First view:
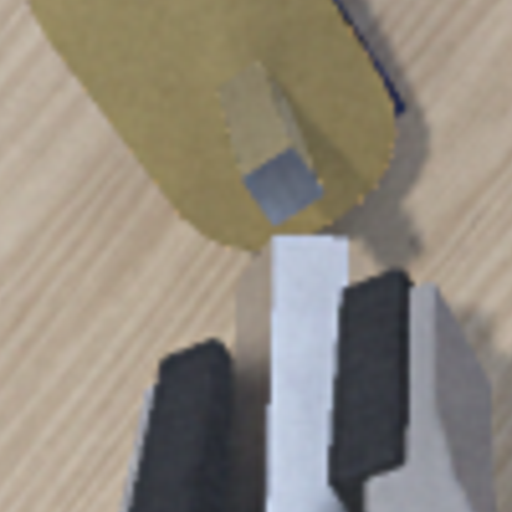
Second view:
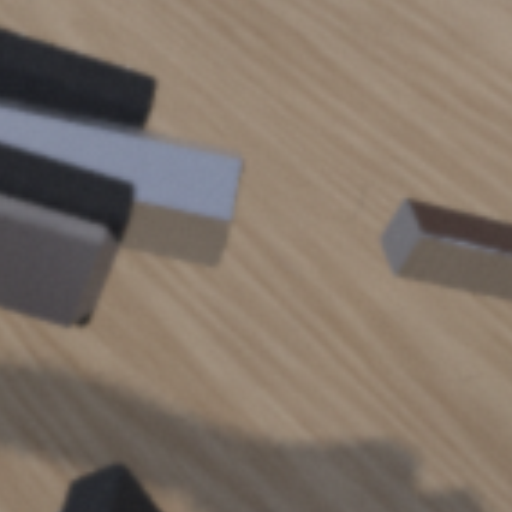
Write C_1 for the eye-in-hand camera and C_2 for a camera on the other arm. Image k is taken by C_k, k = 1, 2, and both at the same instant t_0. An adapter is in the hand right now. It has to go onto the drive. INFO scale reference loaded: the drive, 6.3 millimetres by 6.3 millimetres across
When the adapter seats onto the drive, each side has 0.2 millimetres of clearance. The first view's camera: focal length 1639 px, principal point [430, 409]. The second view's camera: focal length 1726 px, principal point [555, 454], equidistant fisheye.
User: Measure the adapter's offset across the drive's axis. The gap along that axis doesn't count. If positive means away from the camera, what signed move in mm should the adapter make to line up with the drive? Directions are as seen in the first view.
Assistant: -2.6 mm
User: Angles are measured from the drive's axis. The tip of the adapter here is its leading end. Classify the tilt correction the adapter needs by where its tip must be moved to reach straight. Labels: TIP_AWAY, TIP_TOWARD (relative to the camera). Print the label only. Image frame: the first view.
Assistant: TIP_AWAY
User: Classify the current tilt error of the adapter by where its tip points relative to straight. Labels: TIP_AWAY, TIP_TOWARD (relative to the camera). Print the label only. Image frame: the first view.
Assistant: TIP_TOWARD
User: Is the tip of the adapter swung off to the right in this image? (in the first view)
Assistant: Yes.
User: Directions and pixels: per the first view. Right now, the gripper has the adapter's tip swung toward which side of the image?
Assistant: Right
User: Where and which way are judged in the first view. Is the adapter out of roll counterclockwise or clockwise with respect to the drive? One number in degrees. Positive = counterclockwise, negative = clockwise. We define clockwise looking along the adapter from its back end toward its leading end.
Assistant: -4.4
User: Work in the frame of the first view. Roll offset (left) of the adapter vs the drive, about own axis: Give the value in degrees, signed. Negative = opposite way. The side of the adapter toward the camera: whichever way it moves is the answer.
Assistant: -4.4
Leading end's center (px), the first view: [308, 281]
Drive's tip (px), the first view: [283, 186]
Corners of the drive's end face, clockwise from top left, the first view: [240, 179], [292, 145], [325, 194], [274, 227]
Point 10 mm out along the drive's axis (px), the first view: [295, 220]
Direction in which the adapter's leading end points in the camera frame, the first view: [-0.05, -0.70, 0.71]
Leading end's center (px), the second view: [230, 209]
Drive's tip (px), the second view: [400, 236]
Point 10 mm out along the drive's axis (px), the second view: [319, 218]
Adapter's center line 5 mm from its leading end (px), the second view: [182, 198]
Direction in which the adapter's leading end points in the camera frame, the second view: [0.93, 0.19, 0.30]
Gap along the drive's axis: 19.0 mm
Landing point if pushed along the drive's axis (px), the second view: [386, 244]
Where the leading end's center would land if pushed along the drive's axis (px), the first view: [284, 211]
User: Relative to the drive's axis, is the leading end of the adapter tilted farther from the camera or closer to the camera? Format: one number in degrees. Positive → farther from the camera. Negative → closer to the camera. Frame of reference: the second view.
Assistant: -19.0
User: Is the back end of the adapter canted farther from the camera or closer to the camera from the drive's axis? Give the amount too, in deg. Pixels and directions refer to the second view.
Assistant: 19.0 degrees farther
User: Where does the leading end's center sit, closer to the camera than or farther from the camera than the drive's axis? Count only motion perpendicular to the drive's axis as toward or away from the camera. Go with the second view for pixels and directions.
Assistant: Farther
